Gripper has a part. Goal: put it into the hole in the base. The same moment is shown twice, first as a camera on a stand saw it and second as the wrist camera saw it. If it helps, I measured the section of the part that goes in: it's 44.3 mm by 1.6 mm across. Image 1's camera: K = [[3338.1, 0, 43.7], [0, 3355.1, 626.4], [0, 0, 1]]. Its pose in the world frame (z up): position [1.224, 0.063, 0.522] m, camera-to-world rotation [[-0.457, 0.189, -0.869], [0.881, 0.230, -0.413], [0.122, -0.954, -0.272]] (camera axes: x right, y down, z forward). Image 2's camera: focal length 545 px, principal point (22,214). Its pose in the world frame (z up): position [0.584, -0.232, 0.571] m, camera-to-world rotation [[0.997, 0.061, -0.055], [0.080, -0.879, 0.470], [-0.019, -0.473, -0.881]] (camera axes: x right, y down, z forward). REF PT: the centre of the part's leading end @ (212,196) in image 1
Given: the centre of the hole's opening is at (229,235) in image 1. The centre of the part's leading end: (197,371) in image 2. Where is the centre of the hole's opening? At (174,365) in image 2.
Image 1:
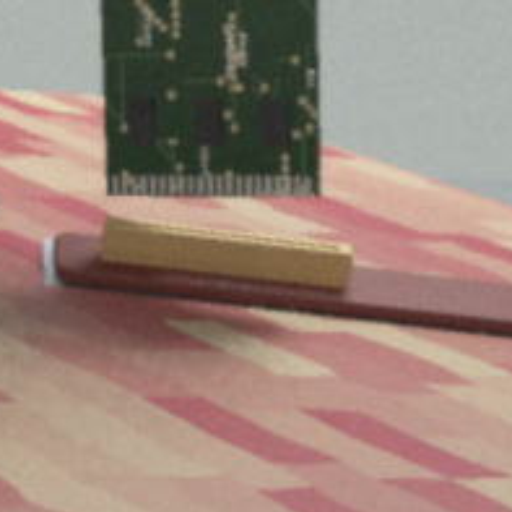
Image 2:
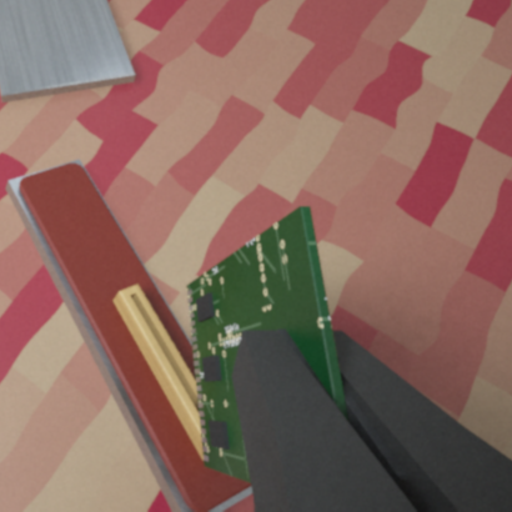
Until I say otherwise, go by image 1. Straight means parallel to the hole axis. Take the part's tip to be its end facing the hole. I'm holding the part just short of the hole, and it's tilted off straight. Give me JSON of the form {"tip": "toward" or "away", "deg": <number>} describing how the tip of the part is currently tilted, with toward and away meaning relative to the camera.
{"tip": "toward", "deg": 10.8}
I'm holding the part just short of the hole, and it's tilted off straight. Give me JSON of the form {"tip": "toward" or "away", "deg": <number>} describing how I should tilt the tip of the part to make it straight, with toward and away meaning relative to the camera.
{"tip": "away", "deg": 10.8}
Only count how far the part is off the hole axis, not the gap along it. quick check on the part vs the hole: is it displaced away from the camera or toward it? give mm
toward the camera, 1 mm
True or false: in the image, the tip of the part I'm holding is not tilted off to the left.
True
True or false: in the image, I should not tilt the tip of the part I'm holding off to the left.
False
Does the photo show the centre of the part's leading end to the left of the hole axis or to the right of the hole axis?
left
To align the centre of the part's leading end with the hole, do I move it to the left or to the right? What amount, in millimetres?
4 mm right
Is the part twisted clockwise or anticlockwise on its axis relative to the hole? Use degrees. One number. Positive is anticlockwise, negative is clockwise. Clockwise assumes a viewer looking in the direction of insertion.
-23.9
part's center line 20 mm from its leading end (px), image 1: (210,93)
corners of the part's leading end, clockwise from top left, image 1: (107,196), (110,195), (320,196), (317,197)
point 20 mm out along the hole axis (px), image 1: (244,137)
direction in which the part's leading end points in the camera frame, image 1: [0.04, 0.97, 0.23]
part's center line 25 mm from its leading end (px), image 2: (233,365)
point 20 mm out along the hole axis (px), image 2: (204,340)
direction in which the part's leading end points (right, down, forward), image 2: [0.00, 0.32, 0.95]
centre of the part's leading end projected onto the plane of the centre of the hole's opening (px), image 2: (186,379)
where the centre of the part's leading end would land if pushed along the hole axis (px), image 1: (207,233)
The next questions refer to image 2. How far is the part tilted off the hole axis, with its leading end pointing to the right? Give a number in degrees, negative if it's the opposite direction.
+6.8
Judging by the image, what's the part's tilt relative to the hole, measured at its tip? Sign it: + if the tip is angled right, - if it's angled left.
6.8°
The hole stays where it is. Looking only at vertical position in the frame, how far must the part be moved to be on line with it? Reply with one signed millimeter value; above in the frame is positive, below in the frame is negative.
+4 mm
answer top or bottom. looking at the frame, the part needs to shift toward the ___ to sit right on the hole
top
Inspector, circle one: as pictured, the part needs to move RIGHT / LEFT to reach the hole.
Left
